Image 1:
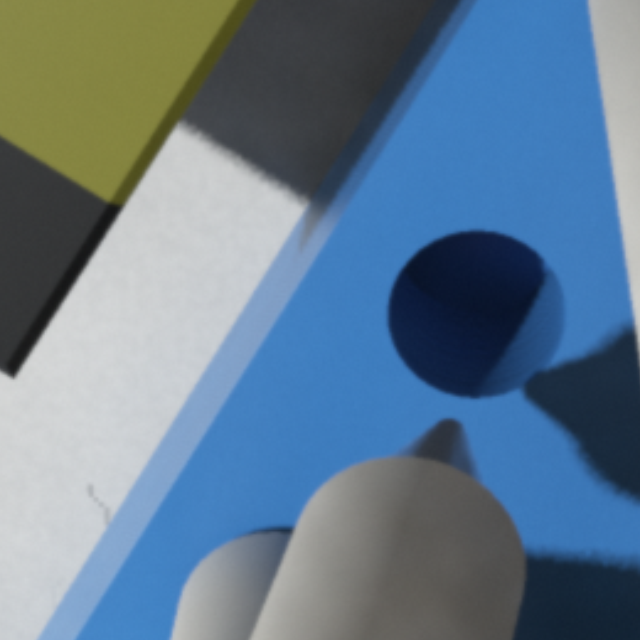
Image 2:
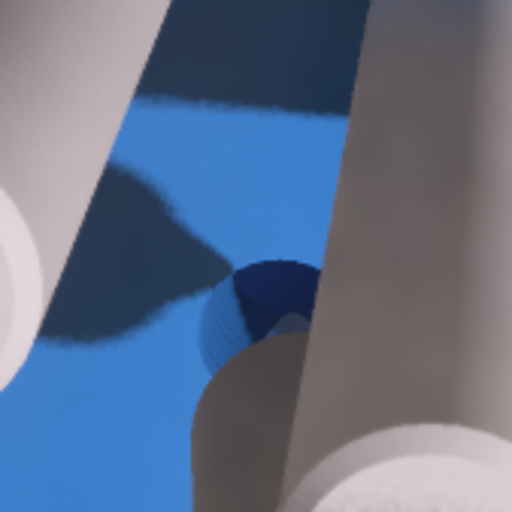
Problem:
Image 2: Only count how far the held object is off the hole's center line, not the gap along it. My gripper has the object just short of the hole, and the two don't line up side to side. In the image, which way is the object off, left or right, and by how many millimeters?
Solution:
Right, 1 mm

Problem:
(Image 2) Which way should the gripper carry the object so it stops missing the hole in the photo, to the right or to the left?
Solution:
It should carry it to the left.

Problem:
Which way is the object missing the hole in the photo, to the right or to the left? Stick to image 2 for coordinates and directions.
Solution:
It's missing it to the right.

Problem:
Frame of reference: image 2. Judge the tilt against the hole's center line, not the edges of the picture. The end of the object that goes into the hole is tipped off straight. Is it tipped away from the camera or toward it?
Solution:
away

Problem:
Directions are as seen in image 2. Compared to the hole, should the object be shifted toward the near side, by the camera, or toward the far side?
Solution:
Toward the far side, 5 mm.

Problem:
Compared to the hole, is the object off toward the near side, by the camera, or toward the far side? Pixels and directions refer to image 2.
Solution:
Toward the near side, 5 mm.

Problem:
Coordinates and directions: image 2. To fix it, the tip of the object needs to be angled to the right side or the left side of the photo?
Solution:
It needs to be angled to the right side.
